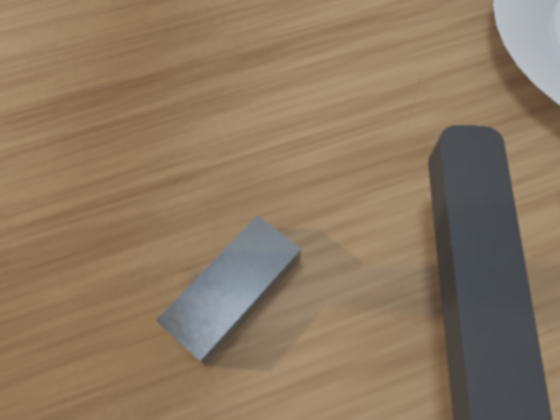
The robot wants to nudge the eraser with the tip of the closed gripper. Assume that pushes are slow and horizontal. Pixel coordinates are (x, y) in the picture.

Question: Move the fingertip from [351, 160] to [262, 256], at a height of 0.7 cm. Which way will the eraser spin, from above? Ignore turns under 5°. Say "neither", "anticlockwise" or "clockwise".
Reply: neither
